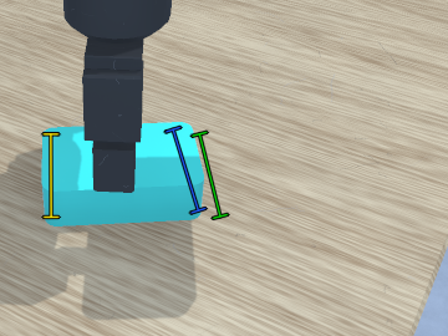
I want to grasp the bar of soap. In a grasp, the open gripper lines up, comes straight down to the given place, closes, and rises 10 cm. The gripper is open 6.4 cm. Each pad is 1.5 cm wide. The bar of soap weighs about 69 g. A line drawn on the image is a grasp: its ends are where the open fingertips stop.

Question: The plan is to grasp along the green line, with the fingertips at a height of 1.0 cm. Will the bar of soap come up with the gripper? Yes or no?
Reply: No
